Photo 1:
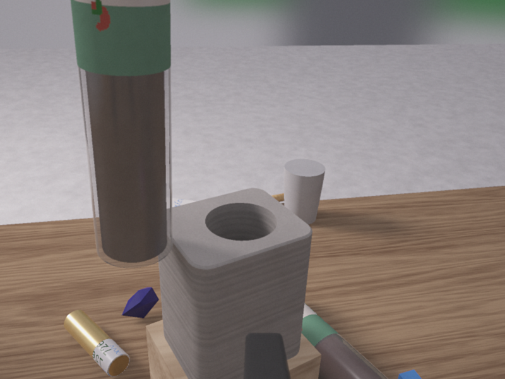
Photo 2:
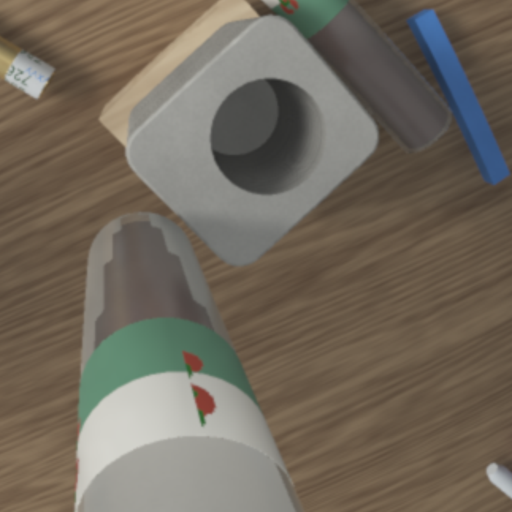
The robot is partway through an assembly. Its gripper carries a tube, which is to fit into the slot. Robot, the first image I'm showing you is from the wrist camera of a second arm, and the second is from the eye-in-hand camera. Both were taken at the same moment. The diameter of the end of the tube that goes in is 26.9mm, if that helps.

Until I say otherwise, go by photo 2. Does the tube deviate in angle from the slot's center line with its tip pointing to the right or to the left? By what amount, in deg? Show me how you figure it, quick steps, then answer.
Tip at (141, 262)
50 mm back along its center line: (155, 349)
If it were straight, that would be at (145, 349)
The difference has a component of 10.5 px to the right
At about 5.44 px/mm, that's 10.5 / 5.44 = 1.9 mm
Its back end leans asin(1.9 / 50) = 2° that way, so its tip points to the left
So: Left, 2°
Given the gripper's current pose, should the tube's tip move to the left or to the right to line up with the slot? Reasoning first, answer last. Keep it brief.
Tip at (141, 262), slot at (269, 137)
Gap along the axis ≈ 2.0 mm
Pushed straight in, it lands at (141, 260)
Its miss has a component of 130.0 px to the left
Scale that way ≈ 3.97 px/mm
Offset = 130.0 / 3.97 = 32.7 mm
So: Right
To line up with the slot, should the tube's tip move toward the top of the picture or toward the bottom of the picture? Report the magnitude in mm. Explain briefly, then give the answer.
Tip at (141, 262), slot at (269, 137)
Gap along the axis ≈ 2.0 mm
Pushed straight in, it lands at (141, 260)
Its miss has a component of 119.2 px toward the bottom of the picture
Scale that way ≈ 3.87 px/mm
Offset = 119.2 / 3.87 = 30.8 mm
So: Up, 30.8 mm
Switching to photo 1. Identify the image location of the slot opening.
(241, 220)
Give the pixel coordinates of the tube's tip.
(135, 247)
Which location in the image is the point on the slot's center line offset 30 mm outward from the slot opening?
(242, 153)
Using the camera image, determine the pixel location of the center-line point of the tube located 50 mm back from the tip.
(128, 116)
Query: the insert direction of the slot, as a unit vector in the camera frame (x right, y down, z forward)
[-0.03, 0.88, 0.47]
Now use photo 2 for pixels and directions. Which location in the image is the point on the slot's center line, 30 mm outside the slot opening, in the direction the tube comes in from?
(297, 158)
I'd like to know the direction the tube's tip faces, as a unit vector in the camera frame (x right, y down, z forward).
[-0.18, -0.24, 0.96]
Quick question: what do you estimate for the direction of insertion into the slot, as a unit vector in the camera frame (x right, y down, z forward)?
[-0.14, -0.24, 0.96]
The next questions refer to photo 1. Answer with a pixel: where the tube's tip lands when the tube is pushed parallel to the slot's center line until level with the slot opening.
(135, 251)
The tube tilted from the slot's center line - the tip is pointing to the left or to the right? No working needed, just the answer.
Left
